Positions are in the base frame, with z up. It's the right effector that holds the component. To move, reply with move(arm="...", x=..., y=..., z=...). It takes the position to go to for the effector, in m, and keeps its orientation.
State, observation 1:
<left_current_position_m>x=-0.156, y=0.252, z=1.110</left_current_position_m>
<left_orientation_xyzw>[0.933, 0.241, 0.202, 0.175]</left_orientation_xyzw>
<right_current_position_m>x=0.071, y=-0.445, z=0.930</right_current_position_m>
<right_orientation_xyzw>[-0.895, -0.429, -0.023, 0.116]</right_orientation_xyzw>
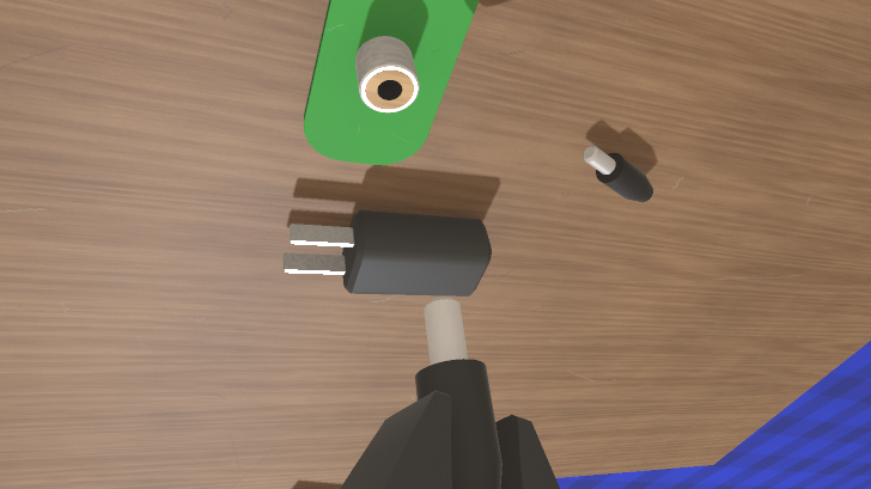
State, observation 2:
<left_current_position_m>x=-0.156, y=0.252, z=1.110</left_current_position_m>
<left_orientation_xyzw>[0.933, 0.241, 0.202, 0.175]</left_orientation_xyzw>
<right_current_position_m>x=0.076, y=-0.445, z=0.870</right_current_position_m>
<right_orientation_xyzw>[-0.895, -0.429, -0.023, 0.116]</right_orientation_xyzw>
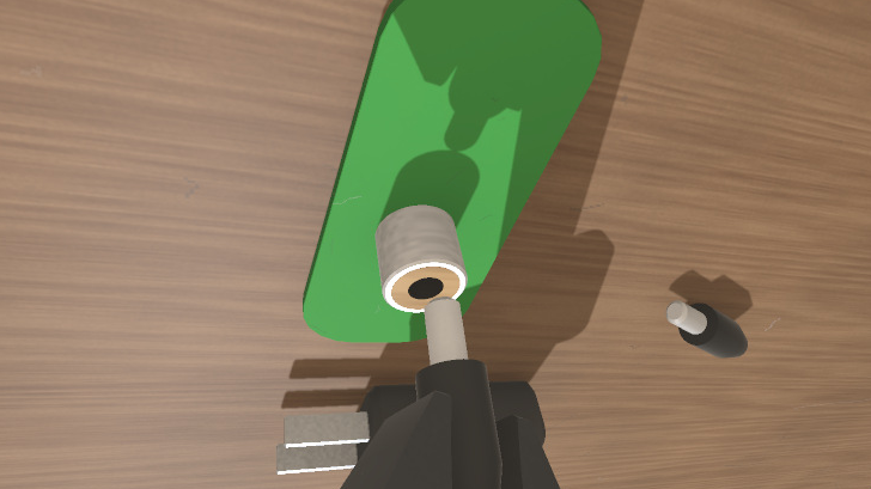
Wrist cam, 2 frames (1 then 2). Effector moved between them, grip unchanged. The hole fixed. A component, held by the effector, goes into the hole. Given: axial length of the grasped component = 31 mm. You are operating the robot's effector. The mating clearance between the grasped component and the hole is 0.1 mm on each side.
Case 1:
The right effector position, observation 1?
x=0.071, y=-0.445, z=0.930
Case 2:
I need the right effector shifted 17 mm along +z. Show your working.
Now at x=0.076, y=-0.445, z=0.870
Move by x=0.000, y=0.000, z=0.017
x: 0.076 + 0.000 = 0.076
y: -0.445 + 0.000 = -0.445
z: 0.870 + 0.017 = 0.887
Answer: move(arm="right", x=0.076, y=-0.445, z=0.887)
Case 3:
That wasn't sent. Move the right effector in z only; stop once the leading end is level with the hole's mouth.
move(arm="right", x=0.076, y=-0.445, z=0.865)
